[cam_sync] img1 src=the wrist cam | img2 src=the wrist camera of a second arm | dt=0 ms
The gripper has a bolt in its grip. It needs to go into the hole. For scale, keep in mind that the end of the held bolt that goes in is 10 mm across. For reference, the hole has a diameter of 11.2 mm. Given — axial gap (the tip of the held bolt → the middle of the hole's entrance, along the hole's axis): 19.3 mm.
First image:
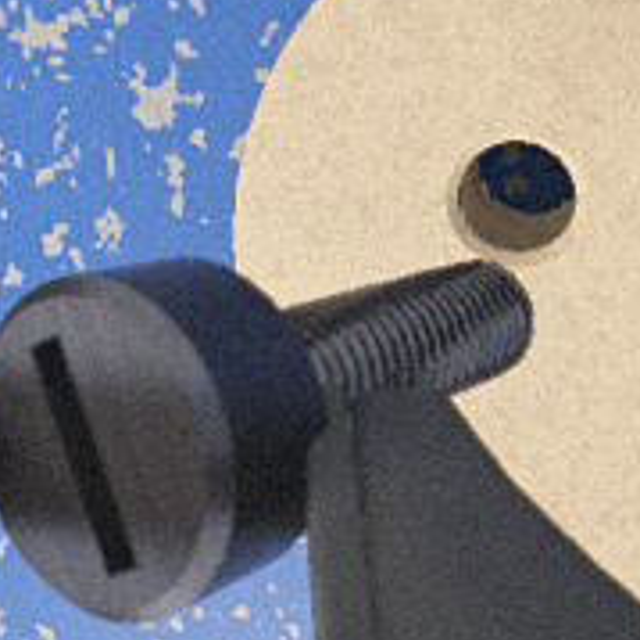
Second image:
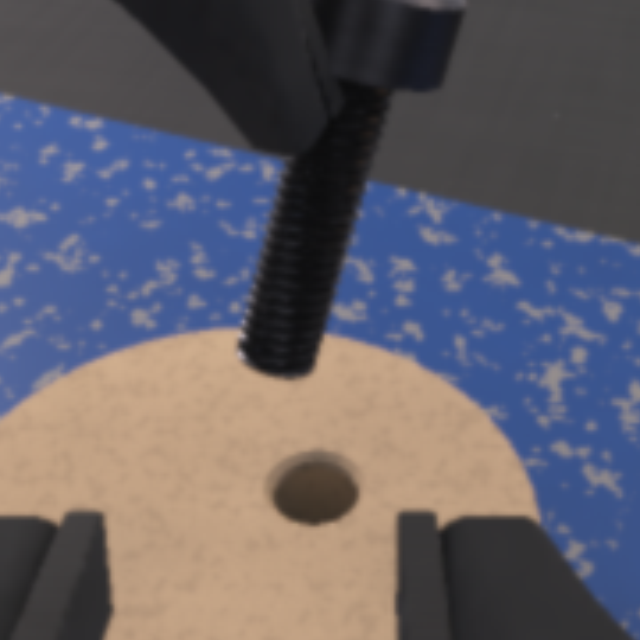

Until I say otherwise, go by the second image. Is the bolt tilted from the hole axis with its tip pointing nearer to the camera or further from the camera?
Nearer

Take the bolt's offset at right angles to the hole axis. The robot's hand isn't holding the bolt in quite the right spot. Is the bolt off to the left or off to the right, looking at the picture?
It's off to the left.

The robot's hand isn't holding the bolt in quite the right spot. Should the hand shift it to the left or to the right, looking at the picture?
It should shift it to the right.

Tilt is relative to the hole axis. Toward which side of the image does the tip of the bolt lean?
Left

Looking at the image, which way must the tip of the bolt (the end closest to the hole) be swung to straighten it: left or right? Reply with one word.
right

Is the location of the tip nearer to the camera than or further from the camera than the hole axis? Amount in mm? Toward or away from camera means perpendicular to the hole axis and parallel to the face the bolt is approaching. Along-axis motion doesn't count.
2.9 mm further

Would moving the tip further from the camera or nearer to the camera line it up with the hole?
Nearer
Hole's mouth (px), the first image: (515, 200)
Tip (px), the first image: (482, 317)
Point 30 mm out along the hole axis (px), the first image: (470, 304)
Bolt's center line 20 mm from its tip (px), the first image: (349, 363)
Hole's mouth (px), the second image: (315, 487)
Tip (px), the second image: (274, 359)
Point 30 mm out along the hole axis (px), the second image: (305, 302)
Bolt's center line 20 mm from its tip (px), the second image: (316, 204)
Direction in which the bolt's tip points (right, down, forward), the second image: [-0.26, 0.85, 0.46]
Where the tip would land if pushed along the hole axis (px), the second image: (283, 472)
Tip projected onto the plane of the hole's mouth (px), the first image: (509, 250)
